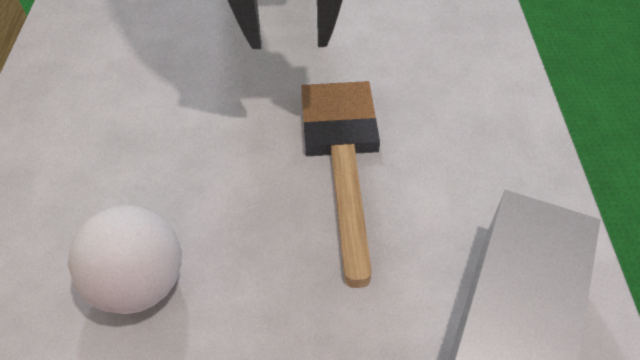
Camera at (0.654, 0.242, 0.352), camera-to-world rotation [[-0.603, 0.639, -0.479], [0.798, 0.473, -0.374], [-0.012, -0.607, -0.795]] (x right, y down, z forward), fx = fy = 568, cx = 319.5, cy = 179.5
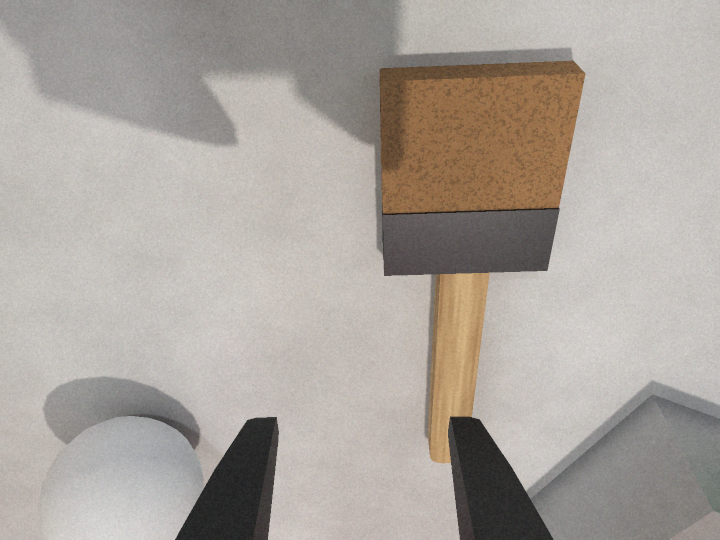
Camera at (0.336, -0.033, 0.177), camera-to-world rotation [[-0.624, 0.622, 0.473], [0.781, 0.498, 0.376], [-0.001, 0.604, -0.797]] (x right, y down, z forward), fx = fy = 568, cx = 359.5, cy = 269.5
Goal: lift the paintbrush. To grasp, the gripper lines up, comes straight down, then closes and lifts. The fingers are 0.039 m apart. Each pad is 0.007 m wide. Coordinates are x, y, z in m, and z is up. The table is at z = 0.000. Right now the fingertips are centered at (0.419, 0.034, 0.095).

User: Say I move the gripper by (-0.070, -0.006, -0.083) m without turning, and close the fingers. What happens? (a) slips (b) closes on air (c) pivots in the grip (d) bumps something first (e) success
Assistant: b
